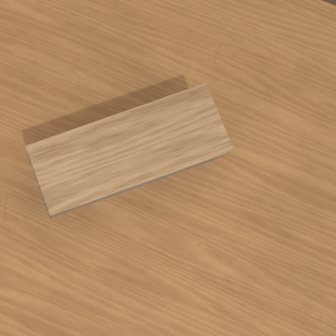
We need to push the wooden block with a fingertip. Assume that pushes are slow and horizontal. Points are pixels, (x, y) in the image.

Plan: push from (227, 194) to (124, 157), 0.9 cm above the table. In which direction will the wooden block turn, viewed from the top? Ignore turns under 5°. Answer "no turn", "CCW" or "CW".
CCW
